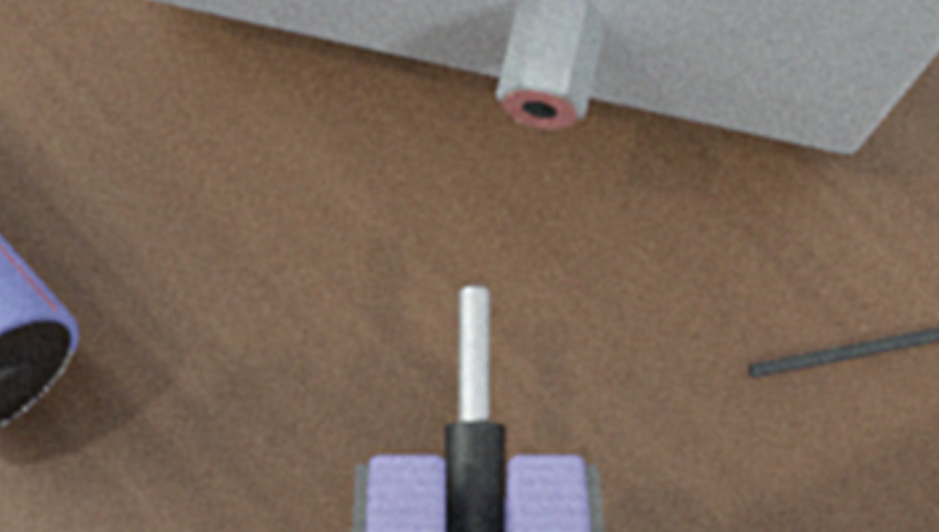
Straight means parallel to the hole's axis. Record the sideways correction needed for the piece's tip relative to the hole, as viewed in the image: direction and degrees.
Right, 12.8°
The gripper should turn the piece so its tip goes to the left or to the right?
So the tip goes to the right.
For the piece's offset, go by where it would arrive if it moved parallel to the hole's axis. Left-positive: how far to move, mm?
-2.9 mm
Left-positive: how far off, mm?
2.9 mm
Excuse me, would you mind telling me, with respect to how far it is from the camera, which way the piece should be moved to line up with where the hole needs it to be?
Nearer the camera
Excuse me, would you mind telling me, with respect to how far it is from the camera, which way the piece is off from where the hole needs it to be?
Too far from the camera
